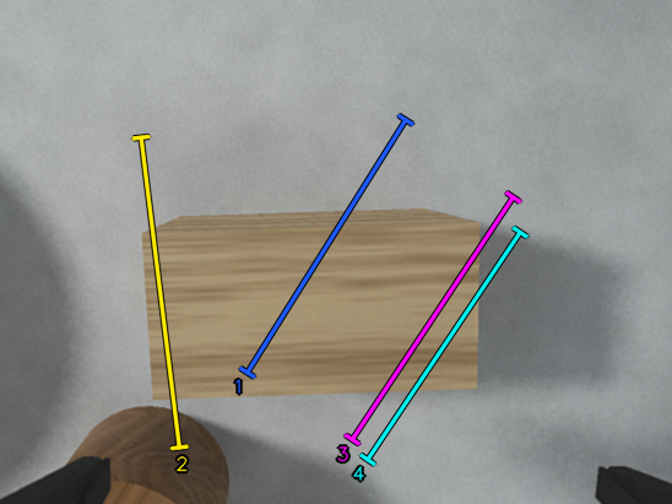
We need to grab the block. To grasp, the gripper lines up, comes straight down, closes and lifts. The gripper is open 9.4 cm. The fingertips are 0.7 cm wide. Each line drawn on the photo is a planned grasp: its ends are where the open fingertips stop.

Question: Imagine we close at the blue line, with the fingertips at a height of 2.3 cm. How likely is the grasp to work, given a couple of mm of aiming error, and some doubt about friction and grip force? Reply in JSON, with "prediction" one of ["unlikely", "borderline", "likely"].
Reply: {"prediction": "likely"}
